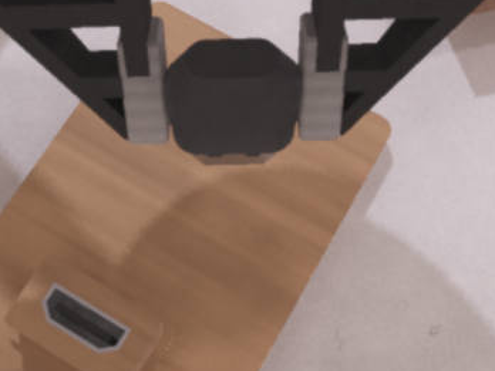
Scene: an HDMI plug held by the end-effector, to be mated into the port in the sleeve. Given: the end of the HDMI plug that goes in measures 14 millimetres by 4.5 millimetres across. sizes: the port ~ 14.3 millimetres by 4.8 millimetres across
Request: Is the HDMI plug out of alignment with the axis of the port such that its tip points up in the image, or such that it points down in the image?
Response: down
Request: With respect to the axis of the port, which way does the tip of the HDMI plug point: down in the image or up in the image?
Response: down
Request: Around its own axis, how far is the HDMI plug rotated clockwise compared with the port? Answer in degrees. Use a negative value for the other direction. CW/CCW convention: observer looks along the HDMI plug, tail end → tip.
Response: -31
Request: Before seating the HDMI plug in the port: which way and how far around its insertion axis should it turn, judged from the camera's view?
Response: clockwise 31°
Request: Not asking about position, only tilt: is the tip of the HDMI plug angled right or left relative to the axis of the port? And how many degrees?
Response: 3° right
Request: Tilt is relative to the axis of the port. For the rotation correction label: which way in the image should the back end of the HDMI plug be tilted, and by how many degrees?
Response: Right, 3°
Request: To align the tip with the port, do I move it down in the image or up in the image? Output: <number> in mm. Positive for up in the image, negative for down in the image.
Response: -27
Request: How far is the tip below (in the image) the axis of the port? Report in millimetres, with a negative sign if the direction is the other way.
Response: -27
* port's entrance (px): (82, 321)
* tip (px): (233, 153)
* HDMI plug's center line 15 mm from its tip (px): (233, 110)
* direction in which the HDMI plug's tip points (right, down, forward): [0.04, 0.37, 0.93]
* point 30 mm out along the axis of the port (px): (46, 289)
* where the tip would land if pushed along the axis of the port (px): (231, 173)
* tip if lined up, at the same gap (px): (72, 312)
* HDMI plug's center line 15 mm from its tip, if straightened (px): (238, 117)
